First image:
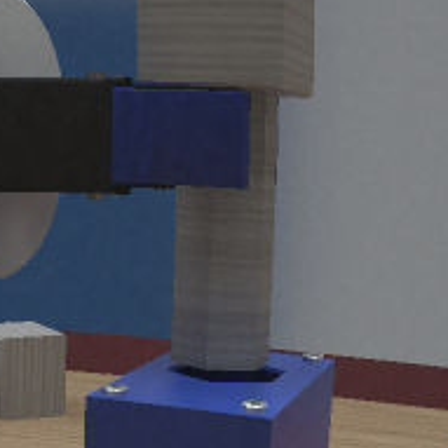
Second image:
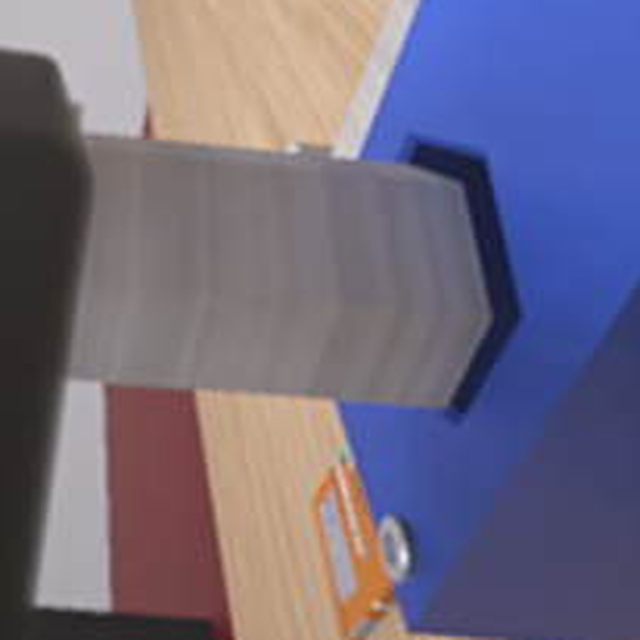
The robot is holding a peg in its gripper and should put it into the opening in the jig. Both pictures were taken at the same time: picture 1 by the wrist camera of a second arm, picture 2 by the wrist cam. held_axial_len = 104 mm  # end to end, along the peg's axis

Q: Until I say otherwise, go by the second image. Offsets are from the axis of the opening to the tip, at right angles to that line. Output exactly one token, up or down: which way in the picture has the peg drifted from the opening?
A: down

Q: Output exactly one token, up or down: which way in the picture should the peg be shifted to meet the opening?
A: up

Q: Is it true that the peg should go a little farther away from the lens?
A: Yes
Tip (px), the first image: [220, 362]
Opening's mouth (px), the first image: [227, 370]
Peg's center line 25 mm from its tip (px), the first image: [223, 269]
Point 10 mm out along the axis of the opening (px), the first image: [228, 333]
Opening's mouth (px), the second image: [430, 264]
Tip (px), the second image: [421, 275]
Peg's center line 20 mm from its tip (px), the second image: [250, 260]
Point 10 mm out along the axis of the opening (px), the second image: [347, 254]
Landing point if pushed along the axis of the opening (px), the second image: [437, 277]
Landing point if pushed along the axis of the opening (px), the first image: [219, 369]

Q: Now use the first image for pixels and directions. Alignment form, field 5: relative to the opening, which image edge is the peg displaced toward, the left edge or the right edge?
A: Left edge

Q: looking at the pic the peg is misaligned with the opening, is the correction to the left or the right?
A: to the right
